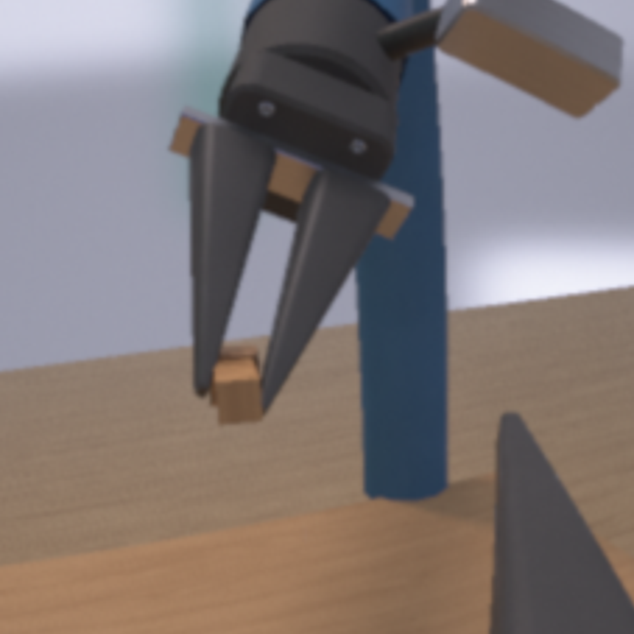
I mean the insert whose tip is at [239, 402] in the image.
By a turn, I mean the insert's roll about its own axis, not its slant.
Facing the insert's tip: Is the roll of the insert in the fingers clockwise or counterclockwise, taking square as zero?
counterclockwise

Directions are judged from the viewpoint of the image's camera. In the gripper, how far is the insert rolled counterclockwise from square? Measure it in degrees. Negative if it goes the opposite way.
25
